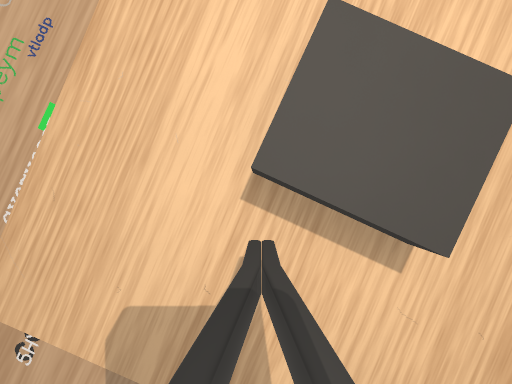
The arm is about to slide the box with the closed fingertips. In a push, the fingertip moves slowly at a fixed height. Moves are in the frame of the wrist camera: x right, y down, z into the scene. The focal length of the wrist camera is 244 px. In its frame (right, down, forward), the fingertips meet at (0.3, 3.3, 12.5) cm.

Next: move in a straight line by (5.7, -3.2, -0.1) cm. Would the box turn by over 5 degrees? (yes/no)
yes

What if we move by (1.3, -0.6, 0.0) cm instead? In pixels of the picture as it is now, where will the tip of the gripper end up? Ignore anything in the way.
(286, 243)

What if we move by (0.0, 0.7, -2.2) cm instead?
(262, 284)

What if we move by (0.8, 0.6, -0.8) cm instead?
(278, 273)

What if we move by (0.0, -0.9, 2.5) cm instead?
(260, 230)

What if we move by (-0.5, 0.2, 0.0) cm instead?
(251, 259)

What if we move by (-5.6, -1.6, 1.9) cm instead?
(164, 219)
